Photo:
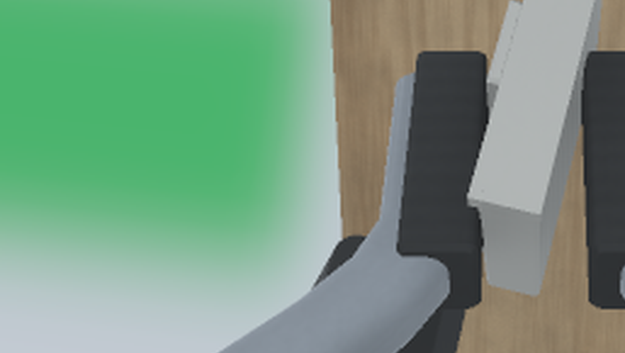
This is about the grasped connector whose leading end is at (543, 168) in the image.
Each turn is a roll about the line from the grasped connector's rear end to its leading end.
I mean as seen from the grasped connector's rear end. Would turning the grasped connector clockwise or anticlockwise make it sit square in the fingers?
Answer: Anticlockwise
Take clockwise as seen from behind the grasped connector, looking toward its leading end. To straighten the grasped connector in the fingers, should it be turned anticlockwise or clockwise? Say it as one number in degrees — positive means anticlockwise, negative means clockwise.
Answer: +13.9
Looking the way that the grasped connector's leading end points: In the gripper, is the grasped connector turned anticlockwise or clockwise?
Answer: Clockwise
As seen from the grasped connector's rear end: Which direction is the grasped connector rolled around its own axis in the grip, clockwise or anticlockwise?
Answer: Clockwise
